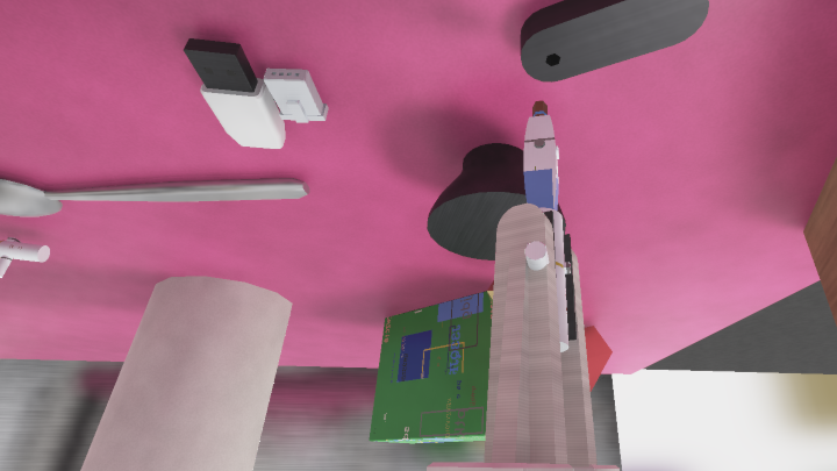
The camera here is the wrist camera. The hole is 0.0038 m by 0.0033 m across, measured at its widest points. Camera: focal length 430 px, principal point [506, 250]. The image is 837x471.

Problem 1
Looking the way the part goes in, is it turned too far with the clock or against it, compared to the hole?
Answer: With it
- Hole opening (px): [553, 59]
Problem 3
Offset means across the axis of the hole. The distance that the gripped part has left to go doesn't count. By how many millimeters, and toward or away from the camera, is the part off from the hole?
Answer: 3 mm away from the camera.
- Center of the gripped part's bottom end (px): [539, 105]
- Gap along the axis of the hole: 12 mm
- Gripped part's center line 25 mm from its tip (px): [541, 188]
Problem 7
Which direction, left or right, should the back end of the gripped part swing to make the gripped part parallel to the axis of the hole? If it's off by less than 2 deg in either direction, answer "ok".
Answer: ok
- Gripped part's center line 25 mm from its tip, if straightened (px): [544, 193]
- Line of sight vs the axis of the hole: 40 deg
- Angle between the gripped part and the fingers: 4 deg
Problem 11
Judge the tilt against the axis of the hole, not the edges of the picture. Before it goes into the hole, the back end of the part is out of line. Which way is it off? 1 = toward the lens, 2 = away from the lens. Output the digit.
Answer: 1
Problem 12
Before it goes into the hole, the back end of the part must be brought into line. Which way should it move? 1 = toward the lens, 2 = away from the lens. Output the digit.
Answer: 2
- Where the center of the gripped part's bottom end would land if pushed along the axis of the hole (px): [538, 71]
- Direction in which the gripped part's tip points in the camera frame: [0.02, -0.86, 0.51]
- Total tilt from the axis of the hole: 4 deg
